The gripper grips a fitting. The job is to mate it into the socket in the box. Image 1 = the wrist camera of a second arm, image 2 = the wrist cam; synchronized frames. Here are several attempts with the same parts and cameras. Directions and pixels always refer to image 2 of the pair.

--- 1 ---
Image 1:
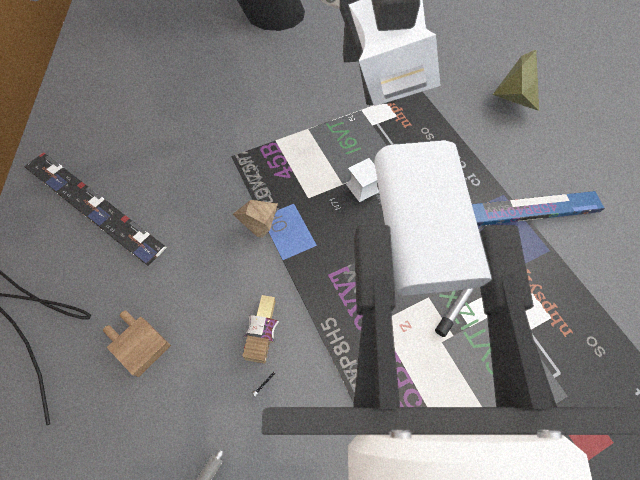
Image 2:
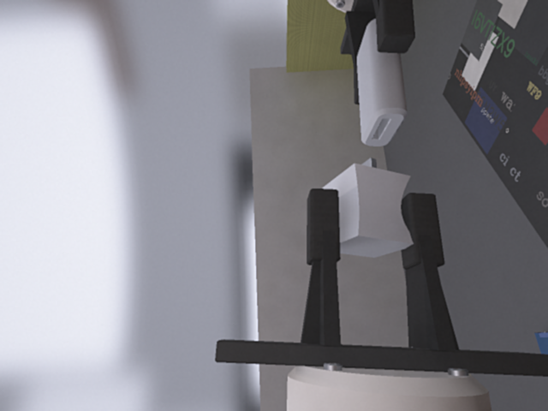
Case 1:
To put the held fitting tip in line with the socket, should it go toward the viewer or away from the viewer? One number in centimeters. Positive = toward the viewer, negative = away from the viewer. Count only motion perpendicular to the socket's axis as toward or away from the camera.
-0.3
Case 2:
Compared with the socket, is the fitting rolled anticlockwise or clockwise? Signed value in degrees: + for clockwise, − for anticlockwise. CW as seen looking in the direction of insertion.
19
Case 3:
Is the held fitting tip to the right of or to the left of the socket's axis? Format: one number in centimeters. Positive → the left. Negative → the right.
0.8
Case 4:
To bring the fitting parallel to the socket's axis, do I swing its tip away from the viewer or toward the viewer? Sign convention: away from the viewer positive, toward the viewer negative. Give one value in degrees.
0
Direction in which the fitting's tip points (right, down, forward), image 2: [0.04, -0.94, 0.35]

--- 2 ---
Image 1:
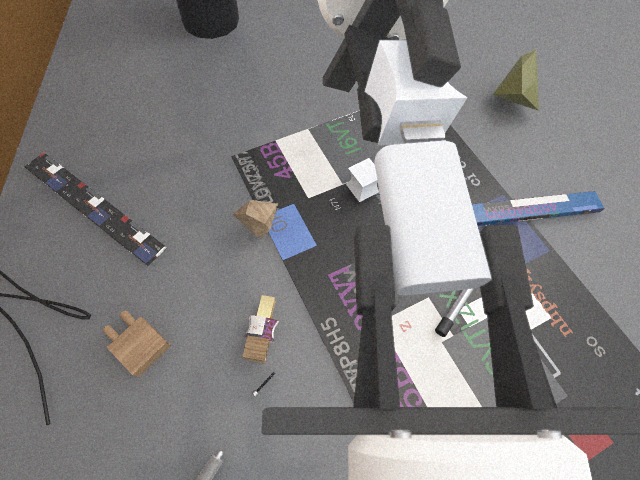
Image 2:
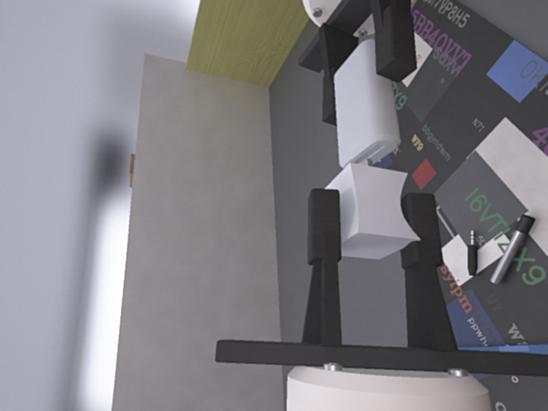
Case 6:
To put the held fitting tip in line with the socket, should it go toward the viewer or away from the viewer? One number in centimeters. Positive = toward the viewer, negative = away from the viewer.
0.3
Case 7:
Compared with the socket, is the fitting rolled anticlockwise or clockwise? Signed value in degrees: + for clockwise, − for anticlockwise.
-6
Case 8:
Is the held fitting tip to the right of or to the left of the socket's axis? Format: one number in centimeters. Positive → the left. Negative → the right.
0.3
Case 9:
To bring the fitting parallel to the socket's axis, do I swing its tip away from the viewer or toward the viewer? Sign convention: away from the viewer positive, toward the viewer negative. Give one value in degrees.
-2
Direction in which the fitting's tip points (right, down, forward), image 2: [0.00, -0.91, 0.42]

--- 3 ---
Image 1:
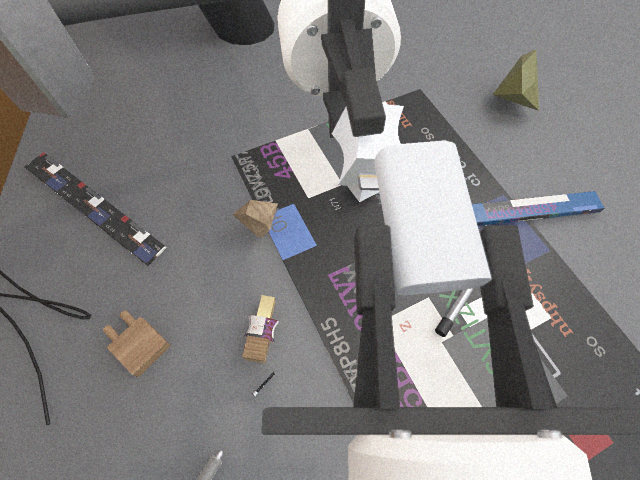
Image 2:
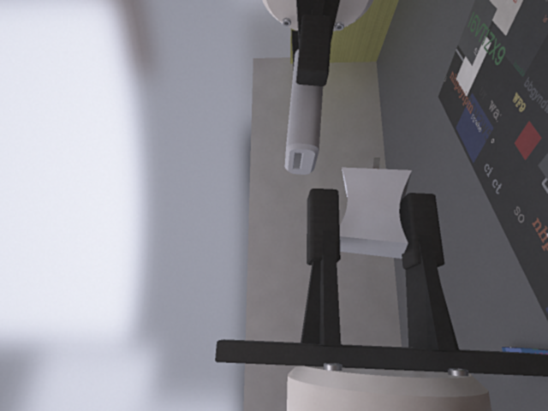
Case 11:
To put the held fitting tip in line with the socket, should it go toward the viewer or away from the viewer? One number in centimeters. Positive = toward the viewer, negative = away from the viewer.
-0.3
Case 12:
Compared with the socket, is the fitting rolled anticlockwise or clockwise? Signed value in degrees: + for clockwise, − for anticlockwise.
-15
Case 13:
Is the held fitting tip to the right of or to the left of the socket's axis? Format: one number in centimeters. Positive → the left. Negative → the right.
-3.1
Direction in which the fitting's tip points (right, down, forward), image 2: [0.17, -0.94, 0.31]
